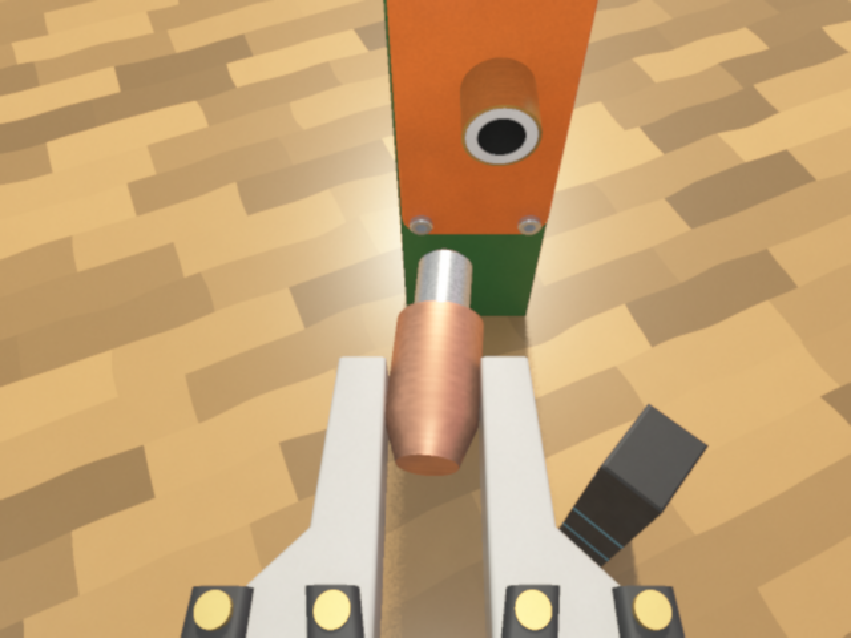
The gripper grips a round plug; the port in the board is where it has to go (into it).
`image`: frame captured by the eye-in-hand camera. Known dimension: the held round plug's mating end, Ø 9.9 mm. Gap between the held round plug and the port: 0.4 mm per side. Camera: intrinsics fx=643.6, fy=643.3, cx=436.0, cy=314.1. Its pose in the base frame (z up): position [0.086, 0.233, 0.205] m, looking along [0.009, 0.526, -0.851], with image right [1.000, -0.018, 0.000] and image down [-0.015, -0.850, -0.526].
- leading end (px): (445, 260)
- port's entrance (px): (501, 137)
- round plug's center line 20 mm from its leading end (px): (437, 354)
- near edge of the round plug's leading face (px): (444, 249)
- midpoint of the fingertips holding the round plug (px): (433, 375)
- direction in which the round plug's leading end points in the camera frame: [0.08, -0.85, 0.53]
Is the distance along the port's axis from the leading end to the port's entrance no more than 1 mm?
no
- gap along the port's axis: 33 mm
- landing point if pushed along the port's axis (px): (444, 135)
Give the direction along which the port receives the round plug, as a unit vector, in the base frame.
[0.02, 1.00, 0.00]
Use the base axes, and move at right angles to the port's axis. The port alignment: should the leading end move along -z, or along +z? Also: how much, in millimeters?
0 mm
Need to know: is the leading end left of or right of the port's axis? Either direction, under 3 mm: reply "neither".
left
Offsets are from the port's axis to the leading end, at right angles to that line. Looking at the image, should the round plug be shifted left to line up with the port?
No
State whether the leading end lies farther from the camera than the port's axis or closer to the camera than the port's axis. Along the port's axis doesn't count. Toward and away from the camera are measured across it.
closer
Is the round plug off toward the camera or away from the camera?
toward the camera
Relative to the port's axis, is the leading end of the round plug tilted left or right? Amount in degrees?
5° right
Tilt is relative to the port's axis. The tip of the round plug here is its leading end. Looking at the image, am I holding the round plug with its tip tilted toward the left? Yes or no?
No
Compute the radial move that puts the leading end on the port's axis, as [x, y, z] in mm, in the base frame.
[12.2, -0.2, -0.5]
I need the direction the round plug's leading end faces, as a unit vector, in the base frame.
[0.10, 1.00, 0.00]
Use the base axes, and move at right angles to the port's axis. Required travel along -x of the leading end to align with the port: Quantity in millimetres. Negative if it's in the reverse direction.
-12
